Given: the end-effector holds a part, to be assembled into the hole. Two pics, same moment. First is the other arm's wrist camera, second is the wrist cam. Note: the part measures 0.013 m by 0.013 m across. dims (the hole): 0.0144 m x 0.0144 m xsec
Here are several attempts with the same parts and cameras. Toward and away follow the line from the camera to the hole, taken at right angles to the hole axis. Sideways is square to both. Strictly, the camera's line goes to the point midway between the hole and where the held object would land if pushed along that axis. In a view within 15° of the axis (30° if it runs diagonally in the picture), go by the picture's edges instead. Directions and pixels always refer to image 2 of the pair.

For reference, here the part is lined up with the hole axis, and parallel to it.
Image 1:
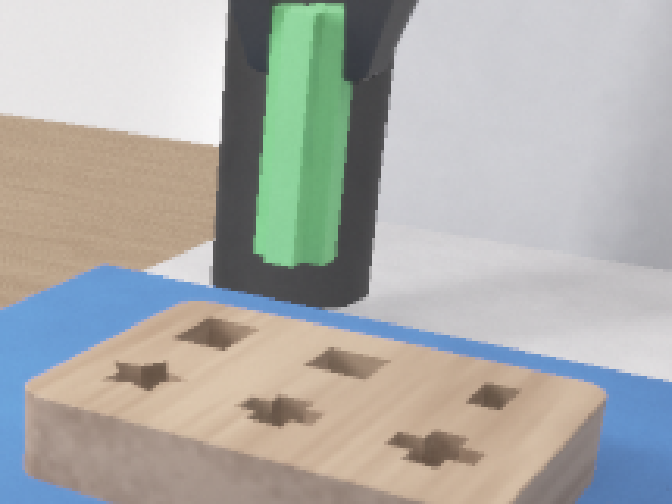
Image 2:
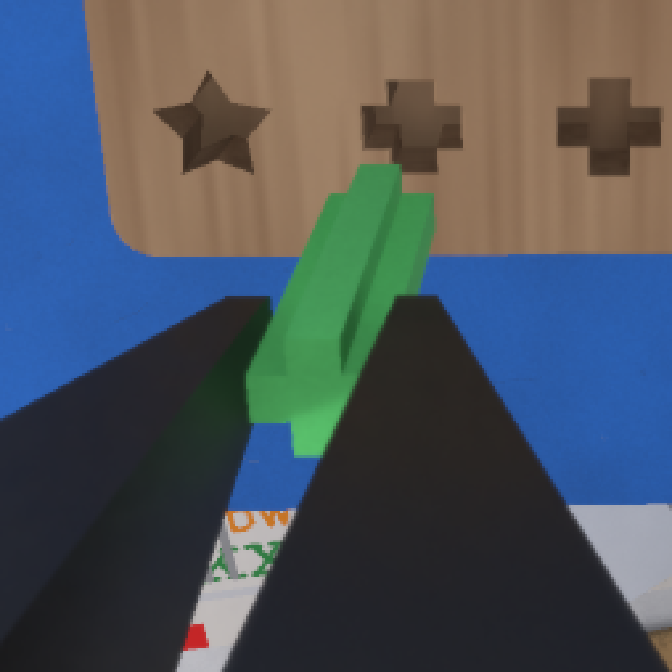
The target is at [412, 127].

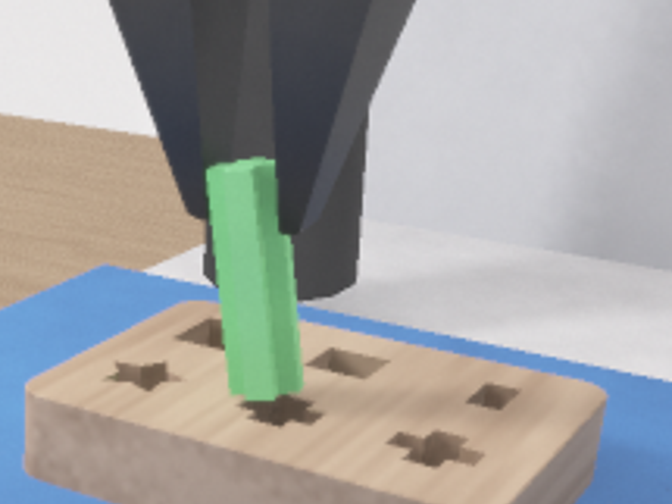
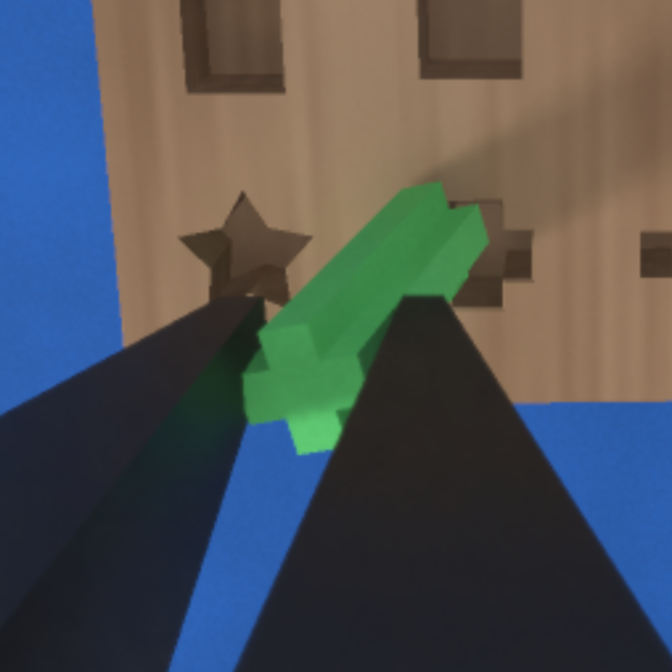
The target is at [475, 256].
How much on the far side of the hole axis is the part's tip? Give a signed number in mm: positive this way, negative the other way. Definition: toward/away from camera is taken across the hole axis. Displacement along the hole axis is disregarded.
-2.4

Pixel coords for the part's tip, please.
[435, 232]

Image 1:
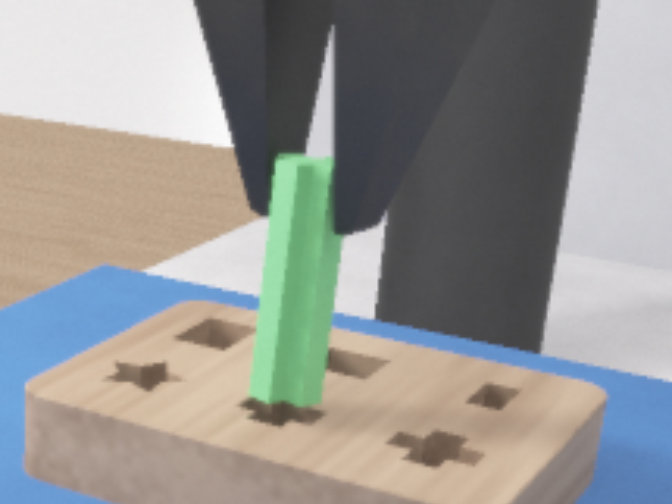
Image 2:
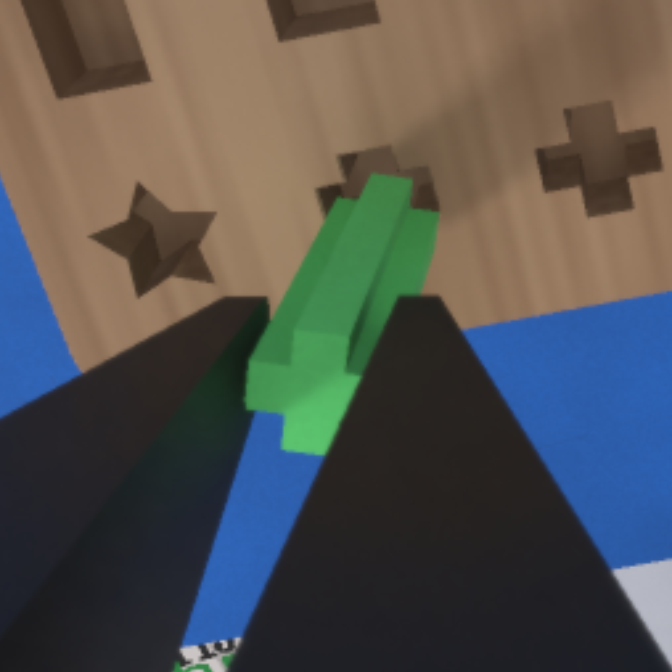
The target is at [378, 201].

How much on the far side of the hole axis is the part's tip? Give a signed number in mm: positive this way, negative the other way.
0.7

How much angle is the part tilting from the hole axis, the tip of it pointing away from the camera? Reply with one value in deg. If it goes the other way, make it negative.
4

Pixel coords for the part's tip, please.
[386, 223]

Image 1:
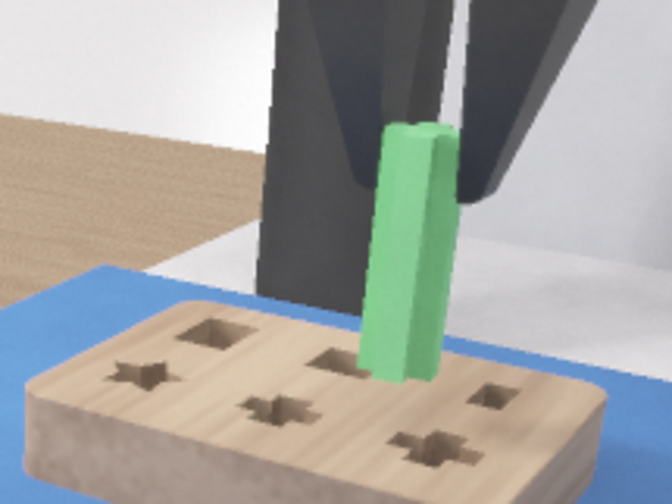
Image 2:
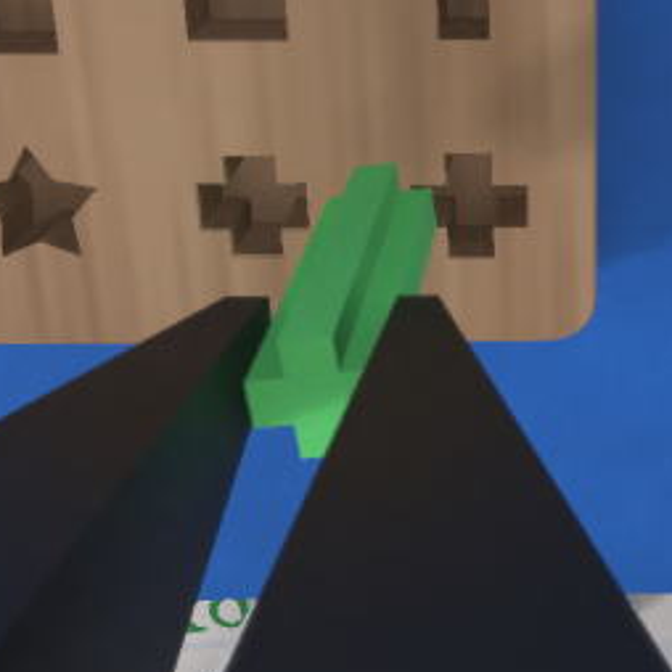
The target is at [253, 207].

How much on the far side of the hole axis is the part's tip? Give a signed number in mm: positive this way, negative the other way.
-12.5

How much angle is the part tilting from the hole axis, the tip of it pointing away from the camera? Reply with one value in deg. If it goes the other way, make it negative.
0

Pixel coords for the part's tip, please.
[383, 211]

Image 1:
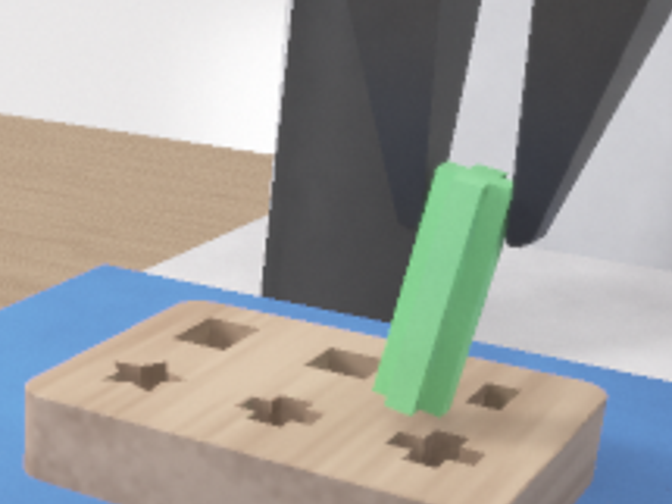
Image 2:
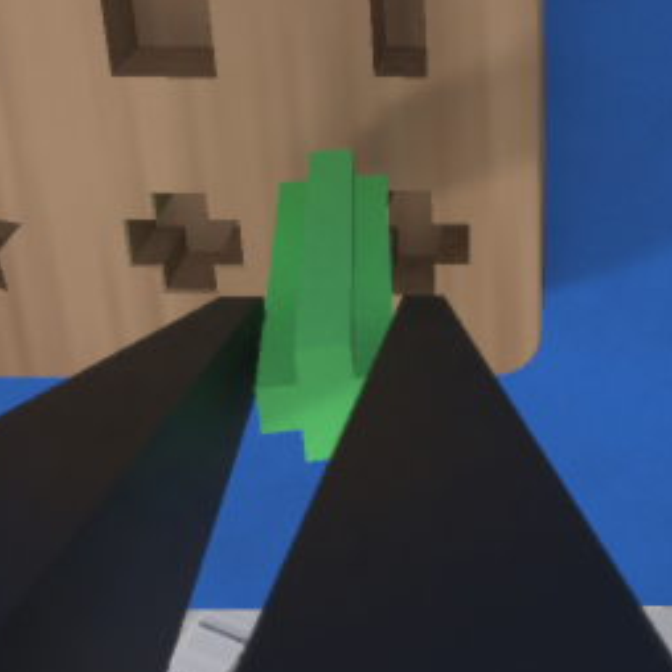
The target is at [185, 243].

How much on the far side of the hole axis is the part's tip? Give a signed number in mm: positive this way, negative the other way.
-17.5

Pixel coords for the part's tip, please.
[334, 196]
